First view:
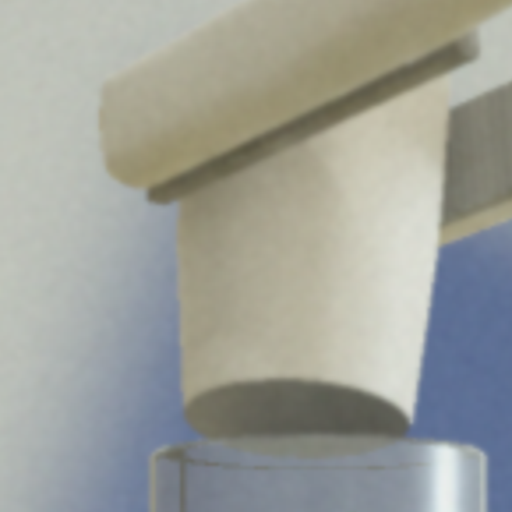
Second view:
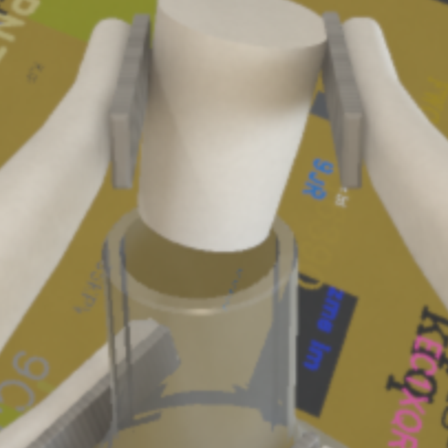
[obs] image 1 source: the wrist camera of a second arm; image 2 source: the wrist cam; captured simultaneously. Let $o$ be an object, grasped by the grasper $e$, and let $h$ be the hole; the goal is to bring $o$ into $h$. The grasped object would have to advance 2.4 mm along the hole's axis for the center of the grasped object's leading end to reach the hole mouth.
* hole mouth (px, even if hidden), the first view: (317, 454)
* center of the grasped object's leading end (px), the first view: (296, 420)
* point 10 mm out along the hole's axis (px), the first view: (317, 300)
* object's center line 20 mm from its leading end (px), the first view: (311, 143)
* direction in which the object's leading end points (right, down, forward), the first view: [-0.05, 0.98, -0.18]
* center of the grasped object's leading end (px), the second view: (203, 215)
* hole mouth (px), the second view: (199, 246)
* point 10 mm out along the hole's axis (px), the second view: (197, 171)
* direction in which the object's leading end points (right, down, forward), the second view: [-0.17, 0.93, 0.33]
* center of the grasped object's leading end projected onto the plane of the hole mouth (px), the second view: (204, 233)
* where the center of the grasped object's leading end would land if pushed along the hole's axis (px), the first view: (296, 457)
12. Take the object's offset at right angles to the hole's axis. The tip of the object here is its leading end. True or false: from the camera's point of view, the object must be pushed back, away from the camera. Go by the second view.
False
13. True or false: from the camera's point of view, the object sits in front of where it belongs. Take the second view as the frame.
False
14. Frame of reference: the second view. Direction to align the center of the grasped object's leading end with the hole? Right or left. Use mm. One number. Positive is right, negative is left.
-0.6
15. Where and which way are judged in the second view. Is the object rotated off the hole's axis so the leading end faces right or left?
left
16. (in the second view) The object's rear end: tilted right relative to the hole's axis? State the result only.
yes
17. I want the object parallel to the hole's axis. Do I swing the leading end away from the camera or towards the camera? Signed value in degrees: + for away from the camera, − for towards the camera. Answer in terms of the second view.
7
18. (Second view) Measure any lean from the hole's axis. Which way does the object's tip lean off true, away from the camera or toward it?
Toward
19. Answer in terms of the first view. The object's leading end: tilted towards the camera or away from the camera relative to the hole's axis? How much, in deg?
towards, 13°
